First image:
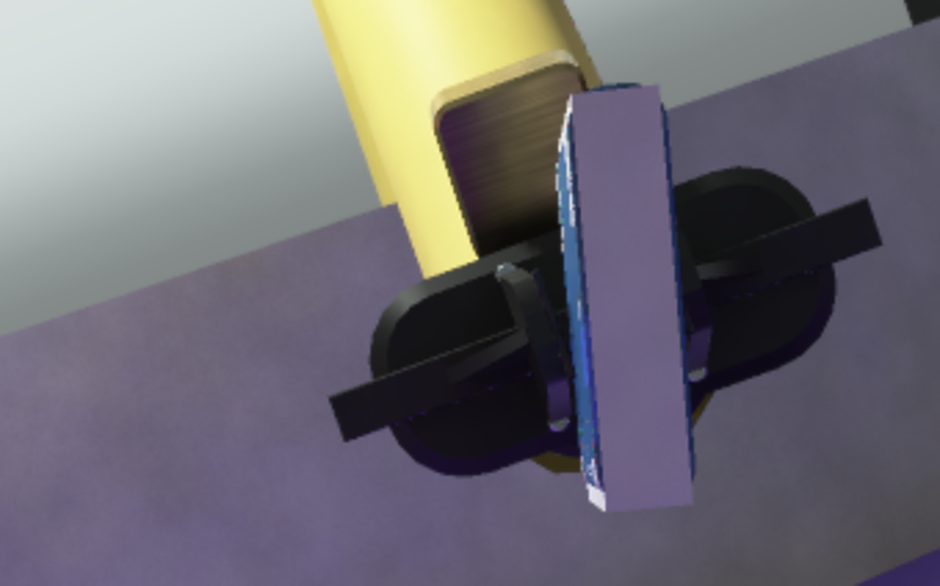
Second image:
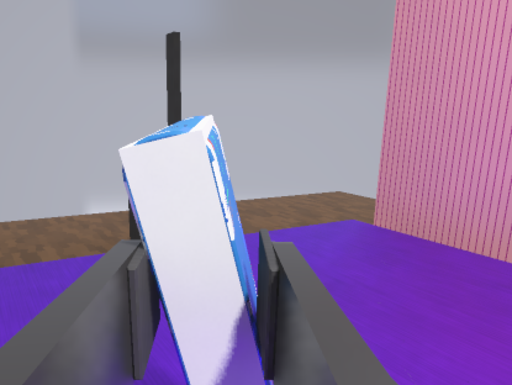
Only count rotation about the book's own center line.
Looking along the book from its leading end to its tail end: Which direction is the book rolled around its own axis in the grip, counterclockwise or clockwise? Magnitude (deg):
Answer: Clockwise, 14°
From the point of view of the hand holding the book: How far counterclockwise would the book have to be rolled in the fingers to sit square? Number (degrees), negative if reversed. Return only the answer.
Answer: -14
